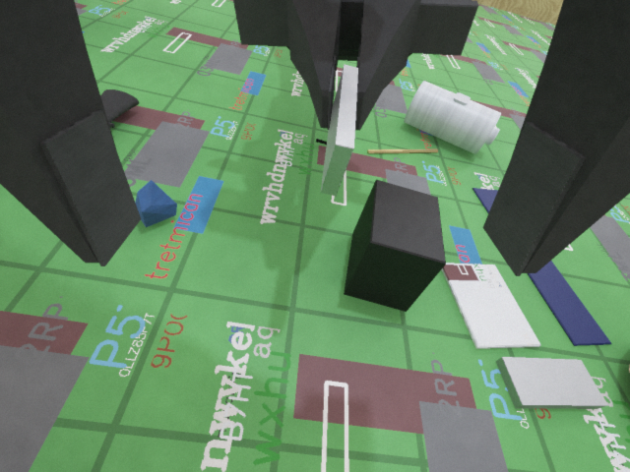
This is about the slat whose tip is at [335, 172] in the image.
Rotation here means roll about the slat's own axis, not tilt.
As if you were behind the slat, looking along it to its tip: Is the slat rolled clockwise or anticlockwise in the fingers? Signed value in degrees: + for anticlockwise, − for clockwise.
11
